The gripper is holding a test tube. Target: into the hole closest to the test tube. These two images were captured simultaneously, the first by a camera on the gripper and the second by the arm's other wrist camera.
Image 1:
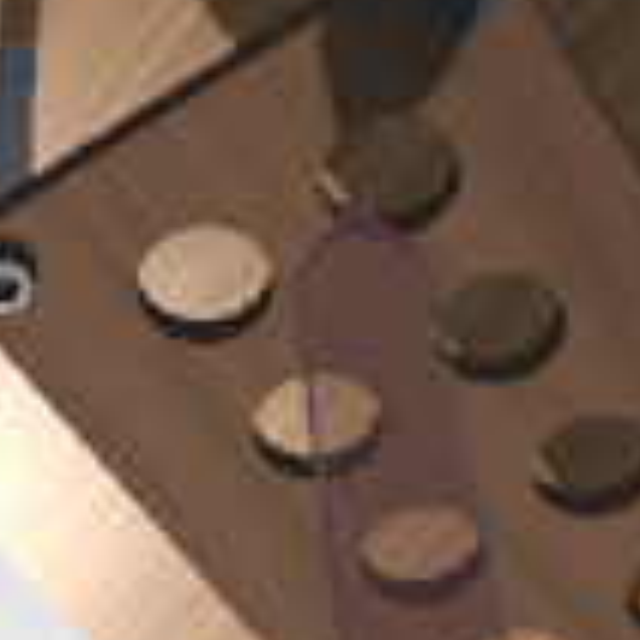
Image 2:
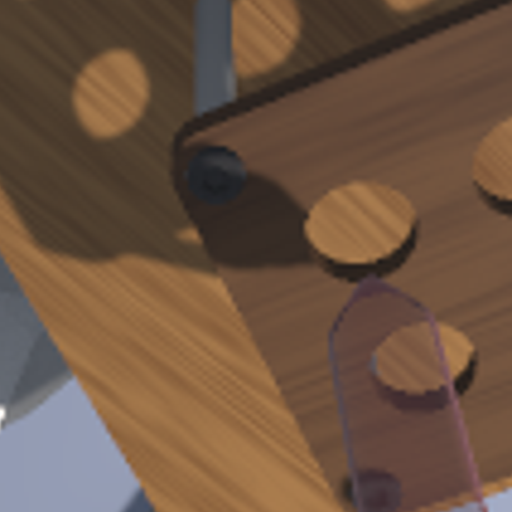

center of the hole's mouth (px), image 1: [390, 177]
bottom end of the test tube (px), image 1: [350, 220]
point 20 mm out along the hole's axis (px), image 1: [414, 287]
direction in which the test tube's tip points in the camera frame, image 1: [-0.02, -0.64, 0.77]
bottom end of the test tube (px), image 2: [371, 287]
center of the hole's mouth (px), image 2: [361, 233]
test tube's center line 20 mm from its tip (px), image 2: [392, 382]
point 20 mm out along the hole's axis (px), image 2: [374, 322]
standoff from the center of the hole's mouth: 5 mm
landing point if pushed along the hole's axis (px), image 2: [367, 265]
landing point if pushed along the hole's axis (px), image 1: [346, 193]
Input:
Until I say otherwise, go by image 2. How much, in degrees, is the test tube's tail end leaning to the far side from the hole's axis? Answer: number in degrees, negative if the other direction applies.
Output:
1
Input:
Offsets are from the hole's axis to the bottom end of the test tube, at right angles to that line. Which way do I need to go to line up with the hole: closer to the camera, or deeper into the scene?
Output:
Closer to the camera.
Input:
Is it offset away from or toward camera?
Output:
Away
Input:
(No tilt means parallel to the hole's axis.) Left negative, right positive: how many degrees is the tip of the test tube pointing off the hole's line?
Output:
-3°
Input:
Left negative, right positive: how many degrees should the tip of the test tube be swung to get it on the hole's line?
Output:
3°
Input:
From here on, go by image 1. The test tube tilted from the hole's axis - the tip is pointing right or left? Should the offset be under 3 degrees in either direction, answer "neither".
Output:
neither
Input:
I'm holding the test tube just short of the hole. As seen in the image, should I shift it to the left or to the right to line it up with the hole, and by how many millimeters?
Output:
To the right, 5 mm
